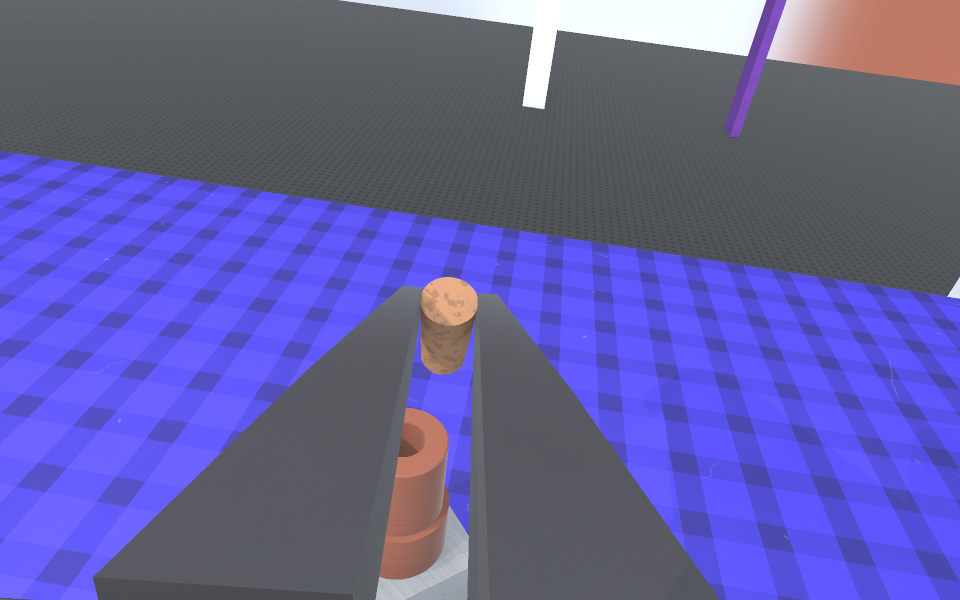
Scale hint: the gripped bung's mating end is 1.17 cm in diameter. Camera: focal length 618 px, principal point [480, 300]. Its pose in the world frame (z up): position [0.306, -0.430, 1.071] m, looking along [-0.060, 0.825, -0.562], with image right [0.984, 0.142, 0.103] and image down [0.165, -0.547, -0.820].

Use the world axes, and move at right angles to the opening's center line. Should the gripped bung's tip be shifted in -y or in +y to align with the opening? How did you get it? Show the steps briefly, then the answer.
Move right ≈ -8.8 mm, along [0.99, 0.17, 0.00]
Move away from the camera ≈ -0.4 mm, along [-0.17, 0.99, 0.00]
y: -8.8 × 0.17 + -0.4 × 0.99 = -1.9 mm
Answer: -y
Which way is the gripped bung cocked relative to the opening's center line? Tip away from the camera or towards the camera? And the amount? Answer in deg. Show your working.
If it were straight, the gripped bung would be seen about 50° from end-on
It's seen about 28° from end-on
Its rear end leans 50 - 28 = 22° towards the camera, so its tip points away from the camera
Answer: 22° away
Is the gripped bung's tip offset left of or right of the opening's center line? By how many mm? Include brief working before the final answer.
Tip at [443, 355], opening at [402, 439]
Gap along the axis ≈ 30.1 mm
Pushed straight in, it lands at [435, 439]
Its miss has a component of 32.3 px right
Scale that way ≈ 3.69 px/mm
Offset = 32.3 / 3.69 = 8.8 mm
Answer: 8.8 mm right
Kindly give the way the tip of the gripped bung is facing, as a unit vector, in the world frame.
[-0.06, 0.37, -0.93]
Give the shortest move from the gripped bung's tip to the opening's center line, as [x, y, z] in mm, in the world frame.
[-8.6, -1.9, 0.0]
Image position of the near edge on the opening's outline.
[401, 457]
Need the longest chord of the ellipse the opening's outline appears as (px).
46
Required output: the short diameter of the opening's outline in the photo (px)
34
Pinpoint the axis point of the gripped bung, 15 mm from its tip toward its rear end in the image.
[446, 323]
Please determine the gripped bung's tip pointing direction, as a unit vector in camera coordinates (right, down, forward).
[-0.11, 0.55, 0.83]
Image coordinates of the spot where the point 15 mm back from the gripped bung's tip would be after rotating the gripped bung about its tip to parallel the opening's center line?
[447, 305]
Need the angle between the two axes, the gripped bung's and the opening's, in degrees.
22
